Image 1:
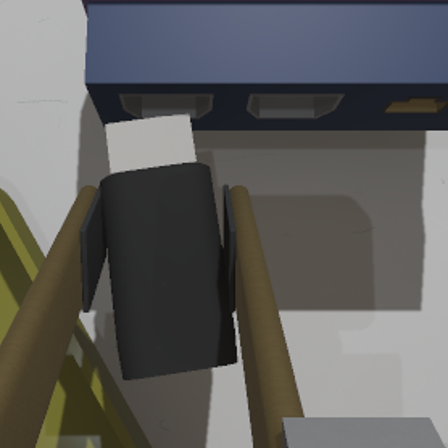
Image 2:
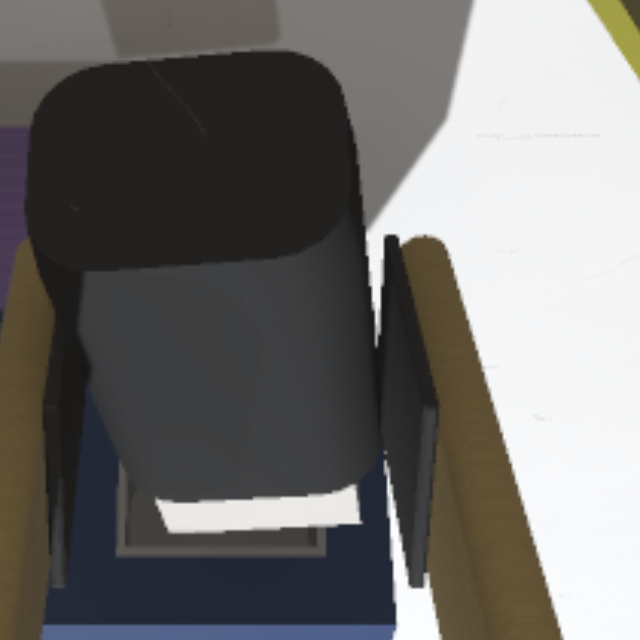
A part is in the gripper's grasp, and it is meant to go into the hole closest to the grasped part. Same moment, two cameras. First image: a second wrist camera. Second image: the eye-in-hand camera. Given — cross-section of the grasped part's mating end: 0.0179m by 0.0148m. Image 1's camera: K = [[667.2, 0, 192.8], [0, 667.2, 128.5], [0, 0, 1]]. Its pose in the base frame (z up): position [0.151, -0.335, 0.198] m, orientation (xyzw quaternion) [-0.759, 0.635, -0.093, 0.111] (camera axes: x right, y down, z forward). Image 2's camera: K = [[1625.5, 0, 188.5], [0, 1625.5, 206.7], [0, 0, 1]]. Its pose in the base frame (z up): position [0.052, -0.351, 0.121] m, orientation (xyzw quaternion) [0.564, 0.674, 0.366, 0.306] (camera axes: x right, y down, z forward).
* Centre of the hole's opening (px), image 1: (167, 107)
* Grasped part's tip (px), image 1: (149, 128)
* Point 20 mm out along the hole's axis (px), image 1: (166, 194)
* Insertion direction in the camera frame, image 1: [0.00, -0.96, 0.29]
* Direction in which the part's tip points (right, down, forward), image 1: [-0.14, -0.95, 0.29]
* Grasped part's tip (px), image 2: (262, 456)
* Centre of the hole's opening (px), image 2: (220, 472)
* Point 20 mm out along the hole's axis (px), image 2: (224, 380)
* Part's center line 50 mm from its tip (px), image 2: (188, 165)
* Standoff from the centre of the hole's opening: 0.5 cm
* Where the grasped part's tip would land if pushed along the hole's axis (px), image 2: (260, 477)
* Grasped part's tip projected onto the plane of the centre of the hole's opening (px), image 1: (149, 106)
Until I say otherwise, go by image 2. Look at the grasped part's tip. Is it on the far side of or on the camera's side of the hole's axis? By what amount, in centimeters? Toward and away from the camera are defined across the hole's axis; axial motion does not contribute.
0.0 cm
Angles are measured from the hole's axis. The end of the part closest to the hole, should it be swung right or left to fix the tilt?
It should be swung left.
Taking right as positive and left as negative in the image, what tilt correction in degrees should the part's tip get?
-8°
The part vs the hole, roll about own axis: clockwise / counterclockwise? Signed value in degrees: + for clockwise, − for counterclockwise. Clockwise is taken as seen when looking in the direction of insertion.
0
